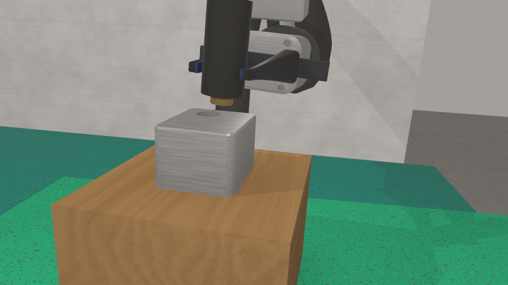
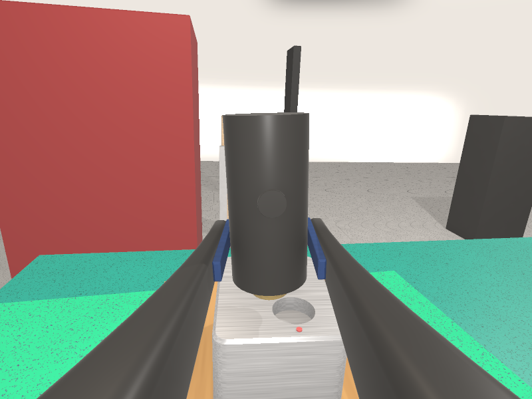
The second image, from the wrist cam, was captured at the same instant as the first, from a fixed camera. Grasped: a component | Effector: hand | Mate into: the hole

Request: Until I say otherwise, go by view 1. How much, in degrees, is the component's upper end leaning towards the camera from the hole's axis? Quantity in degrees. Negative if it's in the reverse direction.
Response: 1
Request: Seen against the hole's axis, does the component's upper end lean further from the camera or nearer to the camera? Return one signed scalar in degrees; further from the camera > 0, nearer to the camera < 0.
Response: -1
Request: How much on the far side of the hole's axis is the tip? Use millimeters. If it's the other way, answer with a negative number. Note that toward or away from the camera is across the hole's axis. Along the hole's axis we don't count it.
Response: -4.2
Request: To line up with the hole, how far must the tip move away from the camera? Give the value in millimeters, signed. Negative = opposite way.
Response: 4.2
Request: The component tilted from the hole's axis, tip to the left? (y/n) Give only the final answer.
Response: yes
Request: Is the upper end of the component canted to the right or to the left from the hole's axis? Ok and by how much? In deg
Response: 3° right
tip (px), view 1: (221, 103)
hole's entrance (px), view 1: (208, 113)
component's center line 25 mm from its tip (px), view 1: (224, 61)
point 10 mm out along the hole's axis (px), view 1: (208, 97)
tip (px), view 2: (269, 288)
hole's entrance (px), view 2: (293, 309)
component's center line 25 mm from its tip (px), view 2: (268, 222)
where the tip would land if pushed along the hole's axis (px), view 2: (269, 307)
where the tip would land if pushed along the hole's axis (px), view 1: (221, 115)
